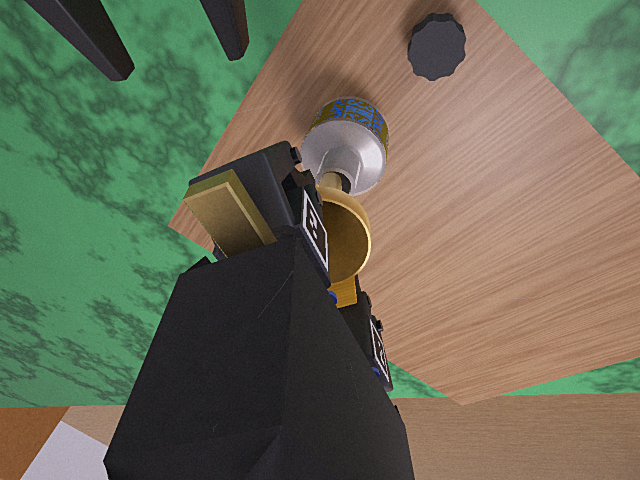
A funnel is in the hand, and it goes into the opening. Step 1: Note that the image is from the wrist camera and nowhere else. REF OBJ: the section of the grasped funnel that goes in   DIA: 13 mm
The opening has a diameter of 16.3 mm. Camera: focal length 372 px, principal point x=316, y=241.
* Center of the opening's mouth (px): x=334, y=185
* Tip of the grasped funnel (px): x=331, y=182
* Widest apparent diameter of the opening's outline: 33 px
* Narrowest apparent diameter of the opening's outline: 27 px
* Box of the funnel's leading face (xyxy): [320, 172, 341, 192]
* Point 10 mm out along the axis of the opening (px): x=331, y=197
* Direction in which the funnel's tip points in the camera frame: [0.10, -0.51, 0.85]
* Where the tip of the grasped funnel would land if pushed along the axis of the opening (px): x=331, y=181
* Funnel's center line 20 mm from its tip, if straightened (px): x=323, y=207

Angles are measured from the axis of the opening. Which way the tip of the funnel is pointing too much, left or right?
It points too much to the left.

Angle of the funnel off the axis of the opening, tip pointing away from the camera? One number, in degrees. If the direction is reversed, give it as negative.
+13

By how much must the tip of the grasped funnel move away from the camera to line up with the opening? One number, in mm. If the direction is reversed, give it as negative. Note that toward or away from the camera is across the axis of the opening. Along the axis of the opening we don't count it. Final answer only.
+2

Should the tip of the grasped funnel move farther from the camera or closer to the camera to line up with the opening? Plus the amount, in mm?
2 mm farther
